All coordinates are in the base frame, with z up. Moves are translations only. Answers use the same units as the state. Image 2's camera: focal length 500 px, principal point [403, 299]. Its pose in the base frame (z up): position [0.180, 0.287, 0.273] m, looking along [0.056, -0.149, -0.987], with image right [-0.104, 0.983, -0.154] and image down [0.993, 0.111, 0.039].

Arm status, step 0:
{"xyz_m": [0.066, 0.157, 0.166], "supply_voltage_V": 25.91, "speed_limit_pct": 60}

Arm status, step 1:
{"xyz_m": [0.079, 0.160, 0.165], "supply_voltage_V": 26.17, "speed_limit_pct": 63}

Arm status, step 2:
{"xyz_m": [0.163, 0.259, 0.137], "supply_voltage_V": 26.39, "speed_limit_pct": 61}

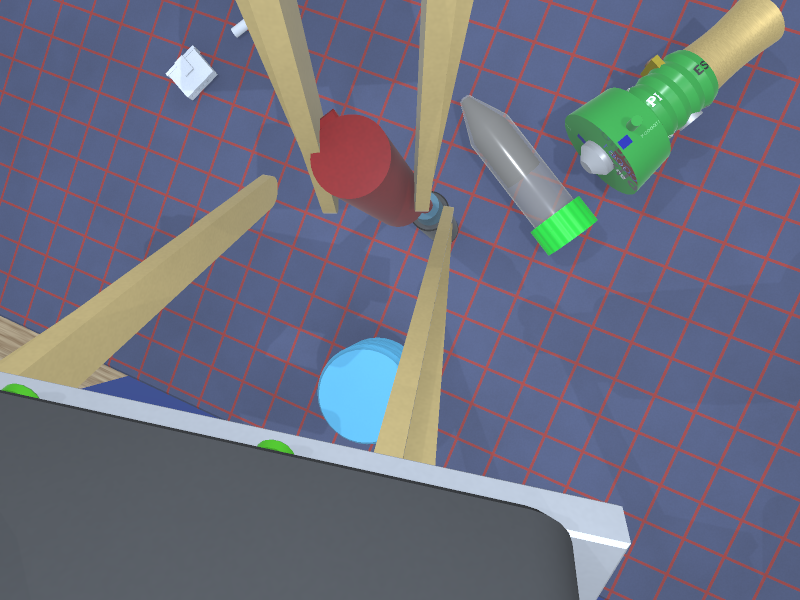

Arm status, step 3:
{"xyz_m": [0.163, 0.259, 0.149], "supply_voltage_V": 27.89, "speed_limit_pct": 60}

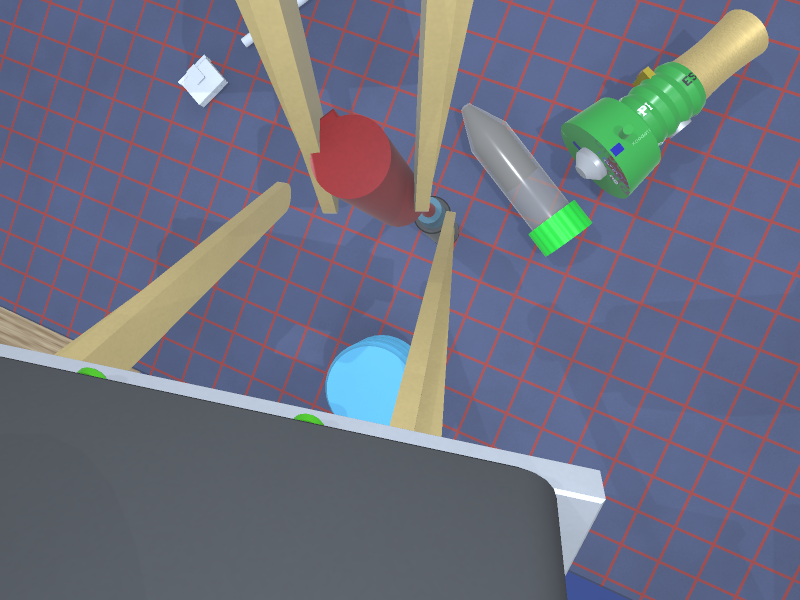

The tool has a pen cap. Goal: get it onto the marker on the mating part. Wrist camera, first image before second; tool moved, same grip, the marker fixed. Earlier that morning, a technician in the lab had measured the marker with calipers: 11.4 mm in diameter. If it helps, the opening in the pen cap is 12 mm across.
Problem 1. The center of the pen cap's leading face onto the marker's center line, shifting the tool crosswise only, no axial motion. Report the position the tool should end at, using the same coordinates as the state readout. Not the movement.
[0.159, 0.262, 0.149]
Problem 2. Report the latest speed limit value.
60%
